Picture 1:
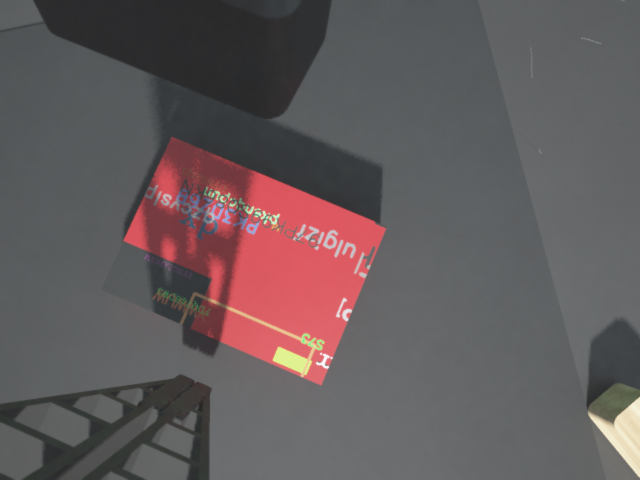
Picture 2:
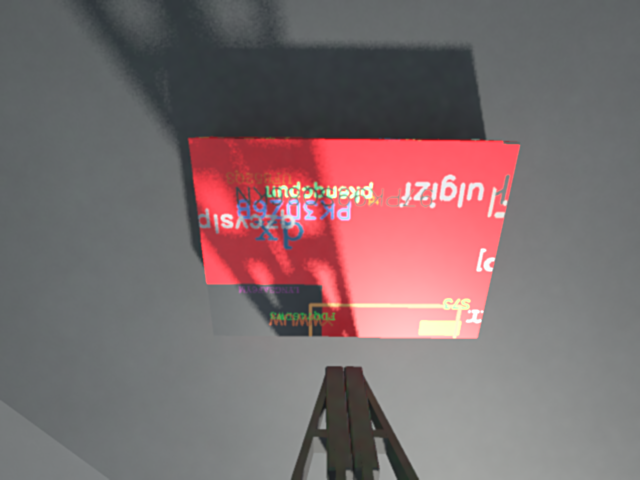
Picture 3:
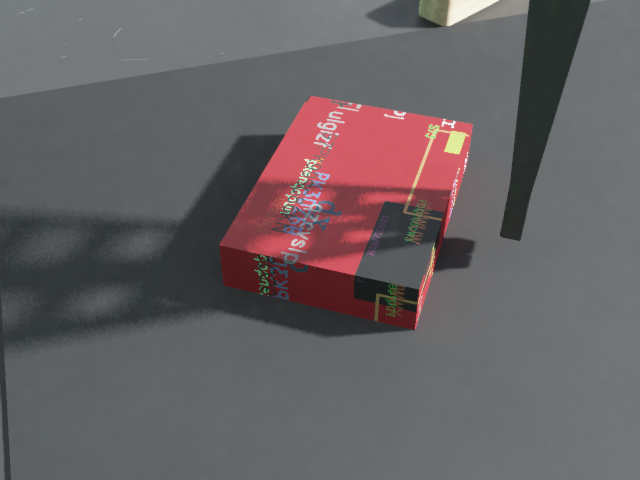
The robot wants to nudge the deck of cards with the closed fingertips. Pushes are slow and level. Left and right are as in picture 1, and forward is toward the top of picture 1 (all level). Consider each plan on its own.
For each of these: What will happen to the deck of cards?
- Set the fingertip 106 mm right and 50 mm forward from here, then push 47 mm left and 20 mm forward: It slides, and turns counterclockwise by about 15° (seen from above).
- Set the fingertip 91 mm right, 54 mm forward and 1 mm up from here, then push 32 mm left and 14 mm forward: It slides, and turns counterclockwise by about 15° (seen from above).
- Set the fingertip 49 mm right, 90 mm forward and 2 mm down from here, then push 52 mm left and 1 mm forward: It slides, and turns counterclockwise by about 10° (seen from above).
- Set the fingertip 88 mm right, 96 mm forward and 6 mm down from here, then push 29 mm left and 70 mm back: It slides, and turns clockwise by about 35° (seen from above).
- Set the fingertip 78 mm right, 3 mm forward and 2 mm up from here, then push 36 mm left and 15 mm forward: It slides, and turns clockwise by about 10° (seen from above).
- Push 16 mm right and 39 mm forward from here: It slides along with almost no turn.
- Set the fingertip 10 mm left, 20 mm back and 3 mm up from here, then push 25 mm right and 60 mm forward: It slides along with almost no turn.
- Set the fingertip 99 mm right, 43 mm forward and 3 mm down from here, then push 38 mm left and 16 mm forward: It slides, and turns counterclockwise by about 10° (seen from above).
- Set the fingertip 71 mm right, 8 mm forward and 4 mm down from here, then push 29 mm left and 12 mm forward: It slides, and turns clockwise by about 10° (seen from above).
